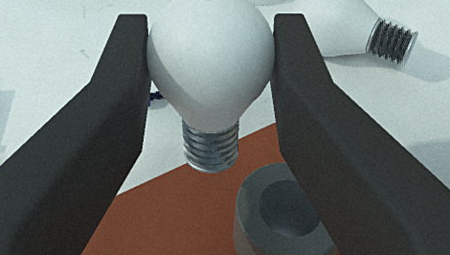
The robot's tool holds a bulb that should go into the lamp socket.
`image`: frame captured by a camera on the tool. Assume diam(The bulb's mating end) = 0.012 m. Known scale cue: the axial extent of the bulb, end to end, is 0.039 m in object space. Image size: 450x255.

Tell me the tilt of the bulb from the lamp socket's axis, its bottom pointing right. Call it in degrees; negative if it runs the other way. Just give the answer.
+2
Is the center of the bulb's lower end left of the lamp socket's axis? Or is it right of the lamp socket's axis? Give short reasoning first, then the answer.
Bottom at (210, 153), lamp socket at (290, 207)
Gap along the axis ≈ 5.7 mm
Pushed straight in, it lands at (210, 169)
Its miss has a component of 83.8 px left
Scale that way ≈ 4.7 px/mm
Offset = 83.8 / 4.7 = 17.8 mm
So: left
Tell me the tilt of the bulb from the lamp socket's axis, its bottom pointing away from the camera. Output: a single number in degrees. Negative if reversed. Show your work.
If it were straight, the bulb would be seen about 35° from end-on
It's seen about 45° from end-on
Its upper end leans 45 - 35 = 10° farther from the camera, so its bottom points closer to the camera
So: -10
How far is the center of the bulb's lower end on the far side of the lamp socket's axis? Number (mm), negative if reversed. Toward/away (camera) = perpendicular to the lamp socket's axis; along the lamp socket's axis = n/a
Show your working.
Bottom at (210, 153), lamp socket at (290, 207)
Gap along the axis ≈ 5.7 mm
Pushed straight in, it lands at (210, 169)
Its miss has a component of 26.0 px farther from the camera
Scale that way ≈ 4.08 px/mm
Offset = 26.0 / 4.08 = 6.4 mm
So: +6.4
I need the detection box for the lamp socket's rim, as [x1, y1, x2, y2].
[258, 180, 322, 236]
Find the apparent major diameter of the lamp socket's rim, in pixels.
65
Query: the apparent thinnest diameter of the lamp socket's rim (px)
55
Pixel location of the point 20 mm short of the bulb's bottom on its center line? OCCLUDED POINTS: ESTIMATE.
(210, 80)
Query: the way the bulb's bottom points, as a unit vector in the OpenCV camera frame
[0.03, 0.84, 0.54]
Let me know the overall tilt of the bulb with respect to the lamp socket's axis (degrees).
10
